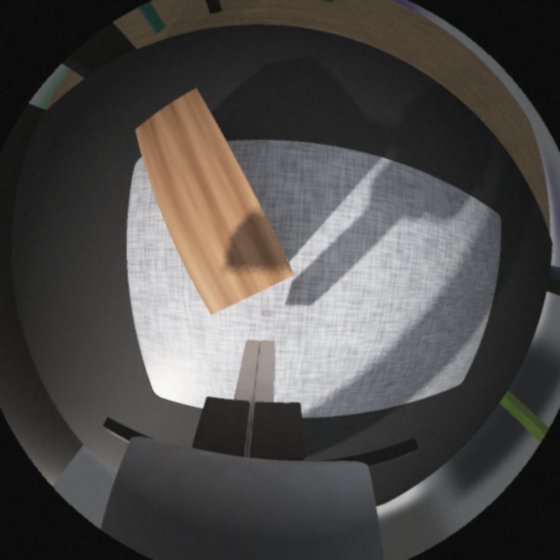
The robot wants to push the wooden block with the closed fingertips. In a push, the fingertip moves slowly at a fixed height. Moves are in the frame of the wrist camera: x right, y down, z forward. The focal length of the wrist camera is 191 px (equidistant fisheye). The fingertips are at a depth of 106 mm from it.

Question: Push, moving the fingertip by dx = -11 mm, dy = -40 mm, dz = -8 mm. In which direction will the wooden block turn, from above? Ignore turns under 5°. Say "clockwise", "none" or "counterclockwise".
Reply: none
